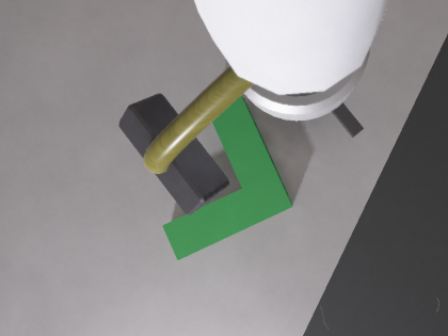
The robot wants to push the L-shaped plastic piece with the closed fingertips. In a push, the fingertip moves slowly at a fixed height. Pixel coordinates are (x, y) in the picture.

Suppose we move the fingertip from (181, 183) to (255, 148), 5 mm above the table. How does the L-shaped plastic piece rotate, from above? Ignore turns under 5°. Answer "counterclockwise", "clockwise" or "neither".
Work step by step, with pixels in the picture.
In the picture, it goes mostly right.
The center of mass is at (235, 184).
The push's line passes above the center of mass.
Pushing right, above the center of mass, turns it clockwise.
Answer: clockwise
